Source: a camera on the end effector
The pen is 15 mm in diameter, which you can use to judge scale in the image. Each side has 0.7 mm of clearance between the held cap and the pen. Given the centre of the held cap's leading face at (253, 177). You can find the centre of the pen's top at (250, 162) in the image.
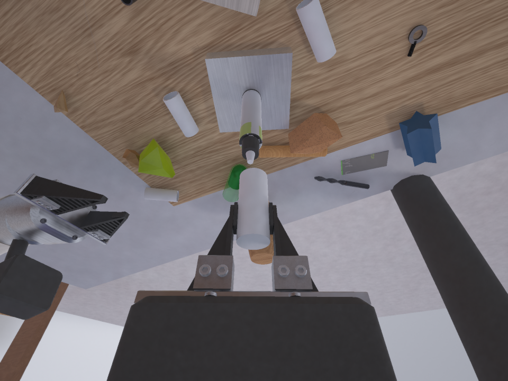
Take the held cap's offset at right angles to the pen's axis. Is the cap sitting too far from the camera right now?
No
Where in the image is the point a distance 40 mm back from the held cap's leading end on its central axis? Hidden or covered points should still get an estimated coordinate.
(253, 228)
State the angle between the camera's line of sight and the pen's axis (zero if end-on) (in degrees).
41.6 deg
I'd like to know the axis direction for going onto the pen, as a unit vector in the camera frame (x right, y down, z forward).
[0.00, -0.75, 0.67]
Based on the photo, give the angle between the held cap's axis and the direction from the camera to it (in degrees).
47.1 deg
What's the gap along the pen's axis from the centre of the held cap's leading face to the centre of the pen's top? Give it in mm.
24.9 mm
